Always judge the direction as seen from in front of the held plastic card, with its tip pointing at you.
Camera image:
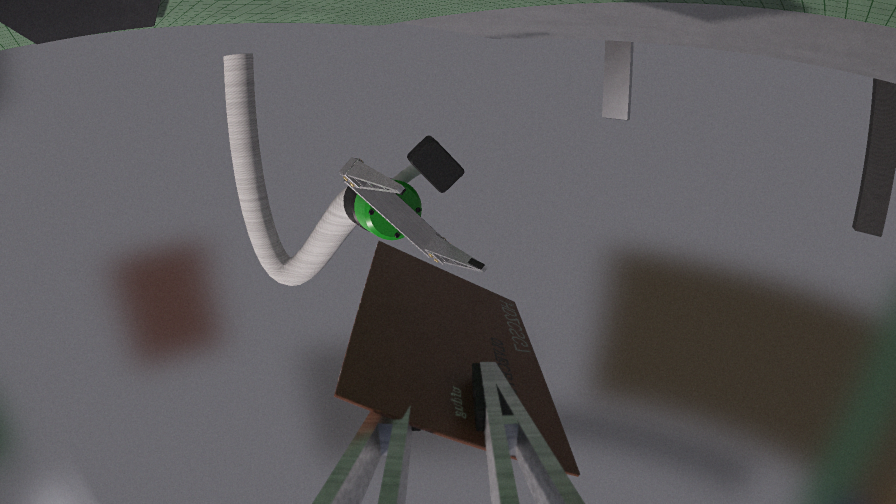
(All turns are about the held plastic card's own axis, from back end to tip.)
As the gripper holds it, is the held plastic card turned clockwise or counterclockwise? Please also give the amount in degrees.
Counterclockwise, 27 deg
